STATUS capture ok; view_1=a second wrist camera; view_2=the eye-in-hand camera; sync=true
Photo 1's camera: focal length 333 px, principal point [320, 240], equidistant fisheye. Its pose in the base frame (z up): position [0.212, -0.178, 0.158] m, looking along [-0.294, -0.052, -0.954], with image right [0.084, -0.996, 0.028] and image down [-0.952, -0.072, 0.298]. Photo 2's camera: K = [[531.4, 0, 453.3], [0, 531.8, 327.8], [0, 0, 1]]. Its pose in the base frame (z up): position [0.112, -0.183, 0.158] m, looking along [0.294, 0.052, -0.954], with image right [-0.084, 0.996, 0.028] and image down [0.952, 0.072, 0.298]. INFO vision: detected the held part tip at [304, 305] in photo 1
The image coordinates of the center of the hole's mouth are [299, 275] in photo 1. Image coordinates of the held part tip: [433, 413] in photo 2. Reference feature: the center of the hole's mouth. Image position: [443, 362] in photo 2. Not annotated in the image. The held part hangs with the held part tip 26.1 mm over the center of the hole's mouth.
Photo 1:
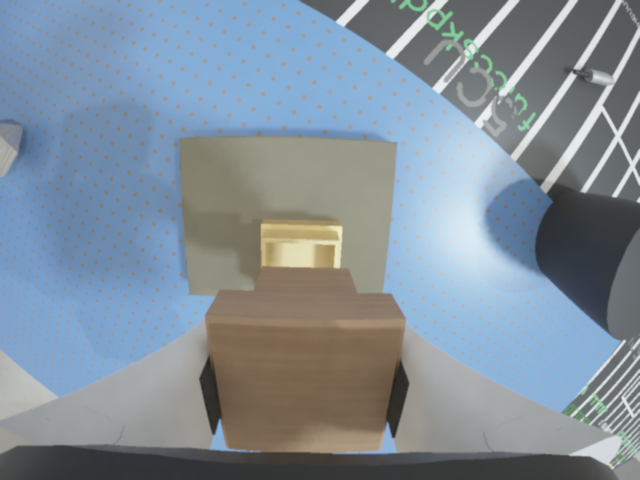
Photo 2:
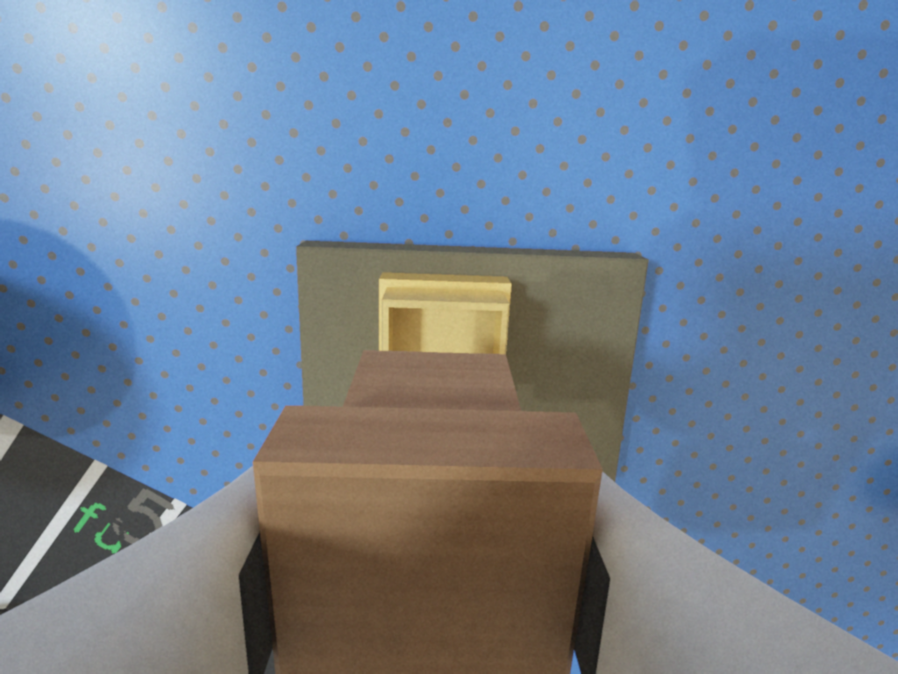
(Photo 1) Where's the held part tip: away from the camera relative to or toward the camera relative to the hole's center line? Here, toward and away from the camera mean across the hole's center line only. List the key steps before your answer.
Photo 1: tip at [304, 305], hole at [299, 275]
Photo 2: tip at [433, 413], hole at [443, 362]
Let g be the gap along the axis, d the offset away from photo 1's camera, and s the offset to the right in photo 1
s ≈ 2.3 mm
In photo 1 it looks 9.5 mm out along the axis: 0.4 g + 0.92 d - 0.02 s = 9.5
In photo 2 it looks 10.1 mm out along the axis: 0.36 g - 0.93 d - 0.08 s = 10.1
Solving: g = 26.1 mm, d = -1.0 mm
Final answer: Toward
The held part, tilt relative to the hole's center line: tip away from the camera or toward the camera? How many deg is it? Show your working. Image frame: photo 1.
Tip at [304, 305]
30 mm back along its center line: [304, 357]
If it were straight, that would be at [303, 362]
The difference has a component of 4.7 px toward the camera
At about 3.13 px/mm, that's 4.7 / 3.13 = 1.5 mm
Its tail end leans asin(1.5 / 30) = 3° that way, so its tip points away from the camera
Final answer: Away, 3°
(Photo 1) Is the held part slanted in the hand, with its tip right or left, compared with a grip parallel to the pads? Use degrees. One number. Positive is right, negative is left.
-1
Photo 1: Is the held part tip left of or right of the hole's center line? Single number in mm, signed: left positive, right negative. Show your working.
Tip at [304, 305], hole at [299, 275]
Gap along the axis ≈ 26.1 mm
Pushed straight in, it lands at [305, 273]
Its miss has a component of 5.8 px right
Scale that way ≈ 2.51 px/mm
Offset = 5.8 / 2.51 = 2.3 mm
Final answer: -2.3
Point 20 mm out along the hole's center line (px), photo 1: [298, 298]
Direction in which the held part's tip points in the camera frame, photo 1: [-0.04, -0.25, 0.97]
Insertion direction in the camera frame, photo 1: [-0.03, -0.30, 0.95]
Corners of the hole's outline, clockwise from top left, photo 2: [388, 307], [502, 310], [495, 413], [388, 411]
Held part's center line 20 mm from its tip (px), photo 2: [430, 473]
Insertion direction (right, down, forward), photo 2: [-0.03, -0.30, 0.95]
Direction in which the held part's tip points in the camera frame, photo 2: [-0.02, -0.34, 0.94]
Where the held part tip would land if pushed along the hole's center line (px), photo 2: [434, 365]
